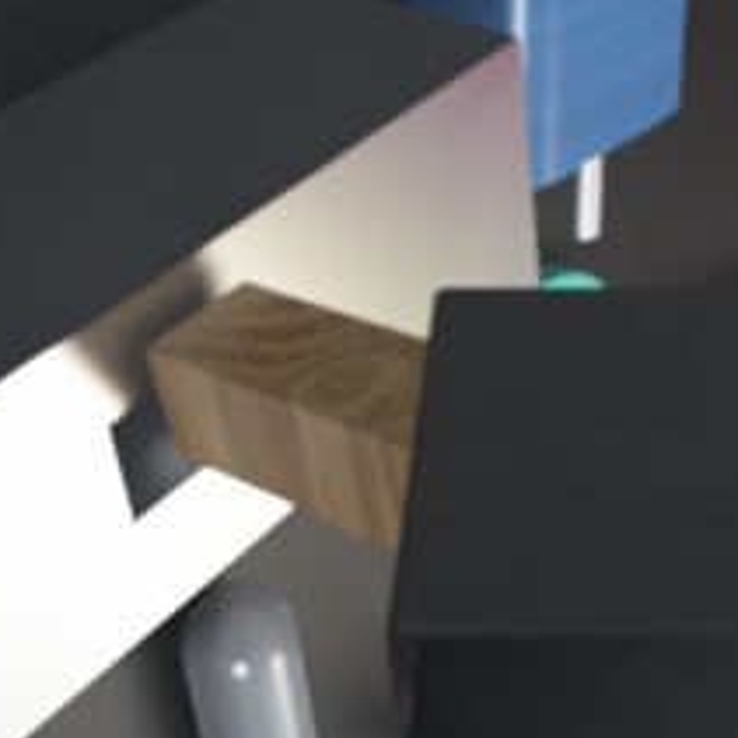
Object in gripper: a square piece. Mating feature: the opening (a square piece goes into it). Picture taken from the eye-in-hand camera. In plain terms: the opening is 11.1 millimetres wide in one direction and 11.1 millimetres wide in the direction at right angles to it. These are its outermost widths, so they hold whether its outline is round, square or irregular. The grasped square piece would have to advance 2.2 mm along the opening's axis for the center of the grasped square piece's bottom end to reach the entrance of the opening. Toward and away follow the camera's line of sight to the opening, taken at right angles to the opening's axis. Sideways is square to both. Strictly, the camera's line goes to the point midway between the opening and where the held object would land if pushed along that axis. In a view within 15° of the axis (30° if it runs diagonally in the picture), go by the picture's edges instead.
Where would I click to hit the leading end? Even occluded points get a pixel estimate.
(212, 368)
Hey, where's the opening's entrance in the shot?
(170, 438)
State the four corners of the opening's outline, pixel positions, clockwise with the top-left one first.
(104, 425), (208, 349), (230, 450), (132, 528)
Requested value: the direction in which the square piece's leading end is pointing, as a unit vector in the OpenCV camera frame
[-0.80, -0.19, 0.57]
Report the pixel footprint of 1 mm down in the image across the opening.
12.5
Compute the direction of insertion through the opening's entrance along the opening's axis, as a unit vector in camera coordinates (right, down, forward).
[-0.81, -0.28, 0.51]
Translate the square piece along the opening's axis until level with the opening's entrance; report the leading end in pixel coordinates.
(193, 359)
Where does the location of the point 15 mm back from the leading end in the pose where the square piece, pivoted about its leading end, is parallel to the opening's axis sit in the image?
(348, 434)
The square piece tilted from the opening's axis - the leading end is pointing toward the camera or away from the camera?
Away
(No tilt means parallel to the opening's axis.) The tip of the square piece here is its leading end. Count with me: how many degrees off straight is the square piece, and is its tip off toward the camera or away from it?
5 degrees, away from the camera.
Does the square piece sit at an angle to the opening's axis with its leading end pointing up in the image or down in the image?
Down
